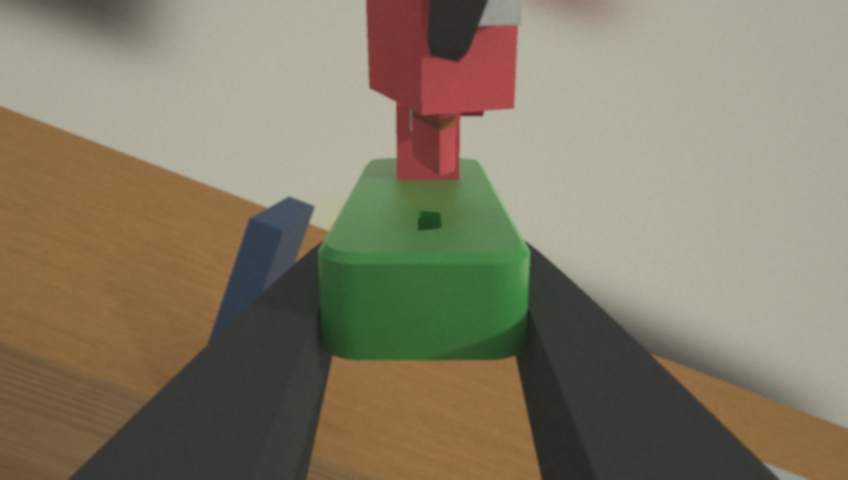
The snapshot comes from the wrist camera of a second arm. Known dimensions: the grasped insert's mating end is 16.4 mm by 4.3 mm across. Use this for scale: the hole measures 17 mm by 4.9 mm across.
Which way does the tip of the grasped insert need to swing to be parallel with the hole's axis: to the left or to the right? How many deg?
0°
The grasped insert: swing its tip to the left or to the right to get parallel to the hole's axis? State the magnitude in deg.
0°
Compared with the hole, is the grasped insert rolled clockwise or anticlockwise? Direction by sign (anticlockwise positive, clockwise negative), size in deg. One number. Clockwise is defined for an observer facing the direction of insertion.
19
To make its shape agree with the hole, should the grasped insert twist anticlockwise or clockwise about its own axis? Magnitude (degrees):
19° clockwise
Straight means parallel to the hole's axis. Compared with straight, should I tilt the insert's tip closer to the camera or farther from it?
Closer to the camera.
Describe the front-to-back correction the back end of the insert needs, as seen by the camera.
Leaning away from the camera
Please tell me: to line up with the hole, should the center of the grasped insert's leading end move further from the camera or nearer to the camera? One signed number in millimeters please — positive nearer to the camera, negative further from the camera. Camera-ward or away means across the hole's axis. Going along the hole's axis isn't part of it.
2
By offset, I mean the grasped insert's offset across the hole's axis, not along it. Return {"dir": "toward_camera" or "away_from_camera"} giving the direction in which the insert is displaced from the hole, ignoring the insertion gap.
{"dir": "away_from_camera"}
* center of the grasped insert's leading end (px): (434, 165)
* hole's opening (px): (429, 219)
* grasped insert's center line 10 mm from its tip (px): (434, 115)
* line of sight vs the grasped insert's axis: 76°
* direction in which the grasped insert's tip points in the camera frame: [0.01, 0.93, 0.36]
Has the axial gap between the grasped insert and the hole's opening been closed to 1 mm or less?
no
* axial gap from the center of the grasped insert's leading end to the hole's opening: 11 mm
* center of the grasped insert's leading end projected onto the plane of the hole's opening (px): (433, 217)
